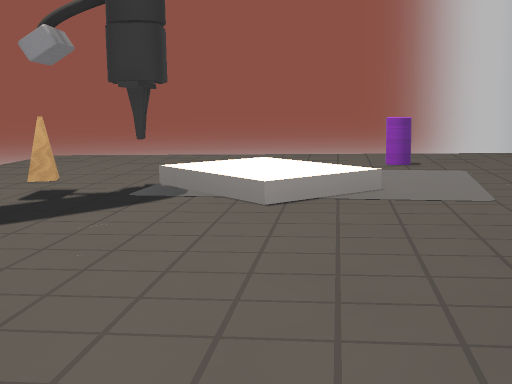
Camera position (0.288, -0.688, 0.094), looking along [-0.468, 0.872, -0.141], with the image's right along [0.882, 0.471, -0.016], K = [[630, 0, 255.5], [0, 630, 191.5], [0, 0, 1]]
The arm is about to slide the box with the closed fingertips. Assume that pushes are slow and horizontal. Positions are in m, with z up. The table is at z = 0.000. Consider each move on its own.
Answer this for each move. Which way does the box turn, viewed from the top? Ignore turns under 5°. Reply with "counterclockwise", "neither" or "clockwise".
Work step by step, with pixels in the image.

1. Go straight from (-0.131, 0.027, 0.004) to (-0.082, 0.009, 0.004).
Center of mass: (264, 176)
Path: (231, 171) to (258, 174)
Looking along the push, its line passes 0.052 m left of the center of mass.
Pushing on the left turns it clockwise.
Answer: clockwise

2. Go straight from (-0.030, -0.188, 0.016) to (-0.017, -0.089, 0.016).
Center of mass: (264, 176)
Path: (209, 186) to (268, 175)
Looking along the push, its line passes 0.023 m right of the center of mass.
Pushing on the right turns it counterclockwise.
Answer: counterclockwise

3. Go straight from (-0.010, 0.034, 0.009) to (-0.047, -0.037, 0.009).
Center of mass: (264, 176)
Path: (319, 170) to (266, 175)
Looking along the push, its line passes 0.020 m right of the center of mass.
Pushing on the right turns it counterclockwise.
Answer: counterclockwise

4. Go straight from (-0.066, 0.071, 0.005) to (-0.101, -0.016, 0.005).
Center of mass: (264, 176)
Path: (290, 168) to (235, 174)
Looking along the push, its line passes 0.076 m right of the center of mass.
Pushing on the right turns it counterclockwise.
Answer: counterclockwise

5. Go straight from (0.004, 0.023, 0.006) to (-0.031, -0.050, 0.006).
Center of mass: (264, 176)
Path: (326, 174) to (273, 180)
The line of the push goes through the center of mass.
That leaves almost no lever to turn it.
Answer: neither

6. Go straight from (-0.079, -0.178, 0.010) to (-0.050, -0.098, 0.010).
Center of mass: (264, 176)
Path: (173, 189) to (237, 181)
The line of the push goes through the center of mass.
That leaves almost no lever to turn it.
Answer: neither
